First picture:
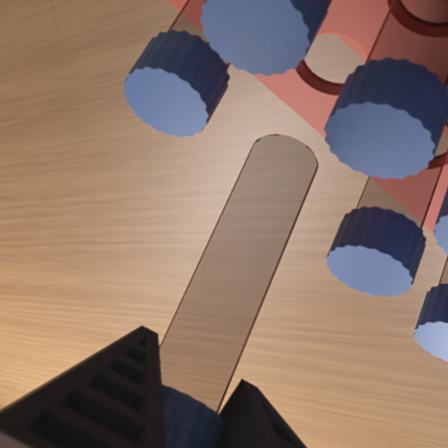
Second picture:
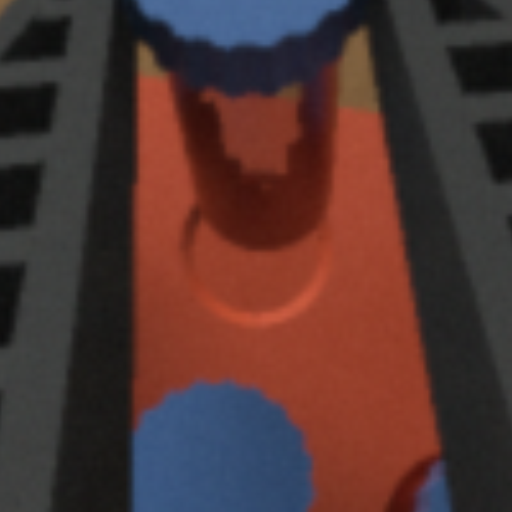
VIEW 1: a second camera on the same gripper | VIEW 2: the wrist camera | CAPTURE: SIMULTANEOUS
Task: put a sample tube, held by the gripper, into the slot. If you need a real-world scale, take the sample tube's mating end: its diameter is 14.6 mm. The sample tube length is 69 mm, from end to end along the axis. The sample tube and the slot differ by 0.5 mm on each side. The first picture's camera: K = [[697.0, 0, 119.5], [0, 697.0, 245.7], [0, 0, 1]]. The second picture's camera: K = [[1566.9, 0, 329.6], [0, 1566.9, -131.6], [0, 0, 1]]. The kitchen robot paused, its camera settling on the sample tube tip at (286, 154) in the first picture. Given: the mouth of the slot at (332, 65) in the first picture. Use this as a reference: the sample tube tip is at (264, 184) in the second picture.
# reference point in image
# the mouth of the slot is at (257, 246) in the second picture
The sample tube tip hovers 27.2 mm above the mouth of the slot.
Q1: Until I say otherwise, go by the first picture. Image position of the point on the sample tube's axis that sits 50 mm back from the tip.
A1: (195, 361)
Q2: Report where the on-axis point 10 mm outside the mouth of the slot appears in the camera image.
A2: (317, 95)
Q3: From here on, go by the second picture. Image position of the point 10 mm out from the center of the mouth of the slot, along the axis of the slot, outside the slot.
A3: (258, 231)
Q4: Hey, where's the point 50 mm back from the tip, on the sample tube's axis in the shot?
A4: (250, 19)
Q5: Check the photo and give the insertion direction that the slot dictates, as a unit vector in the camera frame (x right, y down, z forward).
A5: [-0.06, 0.40, 0.92]
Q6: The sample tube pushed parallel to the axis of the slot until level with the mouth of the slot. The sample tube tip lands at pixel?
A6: (258, 231)
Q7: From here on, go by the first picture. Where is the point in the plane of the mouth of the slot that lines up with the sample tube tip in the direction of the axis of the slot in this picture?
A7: (327, 68)
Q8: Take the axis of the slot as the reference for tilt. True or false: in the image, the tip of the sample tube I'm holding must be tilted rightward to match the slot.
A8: True
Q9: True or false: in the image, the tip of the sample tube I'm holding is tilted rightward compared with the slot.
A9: False
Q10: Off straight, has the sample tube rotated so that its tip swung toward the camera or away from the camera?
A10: Toward the camera
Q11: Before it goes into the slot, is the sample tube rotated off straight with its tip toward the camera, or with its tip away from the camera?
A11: It's rotated with its tip toward the camera.
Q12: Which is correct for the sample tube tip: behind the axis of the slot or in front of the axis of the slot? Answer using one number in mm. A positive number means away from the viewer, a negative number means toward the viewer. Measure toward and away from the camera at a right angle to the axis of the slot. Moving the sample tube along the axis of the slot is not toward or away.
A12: 1.6
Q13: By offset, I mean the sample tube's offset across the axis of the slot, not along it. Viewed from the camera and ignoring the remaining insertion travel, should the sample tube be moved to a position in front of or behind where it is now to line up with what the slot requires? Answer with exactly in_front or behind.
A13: in_front
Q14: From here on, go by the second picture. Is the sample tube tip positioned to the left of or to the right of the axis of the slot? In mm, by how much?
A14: right, 0.1 mm
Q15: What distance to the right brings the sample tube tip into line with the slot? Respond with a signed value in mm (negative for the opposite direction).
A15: -0.1
